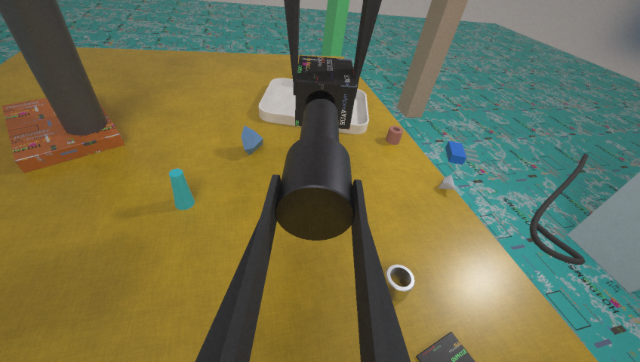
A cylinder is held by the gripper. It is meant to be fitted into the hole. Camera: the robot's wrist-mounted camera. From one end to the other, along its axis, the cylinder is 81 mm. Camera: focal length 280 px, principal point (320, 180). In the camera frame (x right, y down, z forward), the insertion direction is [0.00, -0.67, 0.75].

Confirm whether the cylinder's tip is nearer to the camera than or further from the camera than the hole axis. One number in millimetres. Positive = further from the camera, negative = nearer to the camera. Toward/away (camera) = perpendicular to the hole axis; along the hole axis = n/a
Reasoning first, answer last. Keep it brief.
Tip at (321, 113), hole at (320, 105)
Gap along the axis ≈ 24.2 mm
Pushed straight in, it lands at (320, 95)
Its miss has a component of 10.4 px nearer to the camera
Scale that way ≈ 1.43 px/mm
Offset = 10.4 / 1.43 = 7.3 mm
=> -7.3
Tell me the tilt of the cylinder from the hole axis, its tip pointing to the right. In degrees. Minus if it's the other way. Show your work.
Tip at (321, 113)
50 mm back along its center line: (317, 164)
If it were straight, that would be at (321, 167)
The difference has a component of 3.7 px to the left
At about 2.24 px/mm, that's 3.7 / 2.24 = 1.7 mm
Its back end leans asin(1.7 / 50) = 2° that way, so its tip points to the right
=> +2
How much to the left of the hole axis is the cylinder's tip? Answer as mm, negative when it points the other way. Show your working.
Tip at (321, 113), hole at (320, 105)
Gap along the axis ≈ 24.2 mm
Pushed straight in, it lands at (320, 95)
Its miss has a component of 0.8 px to the right
Scale that way ≈ 1.53 px/mm
Offset = 0.8 / 1.53 = 0.5 mm
=> -0.5
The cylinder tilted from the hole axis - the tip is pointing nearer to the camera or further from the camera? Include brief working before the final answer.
If it were straight, the cylinder would be seen about 28° from end-on
It's seen about 26° from end-on
Its back end leans 28 - 26 = 2° nearer to the camera, so its tip points further from the camera
=> further
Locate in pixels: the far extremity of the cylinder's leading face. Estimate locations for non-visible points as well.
(321, 125)
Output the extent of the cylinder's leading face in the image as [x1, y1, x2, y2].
[307, 100, 334, 125]
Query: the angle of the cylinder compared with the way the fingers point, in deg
0°
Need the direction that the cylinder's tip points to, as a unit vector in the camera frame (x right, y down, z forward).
[0.03, -0.64, 0.77]
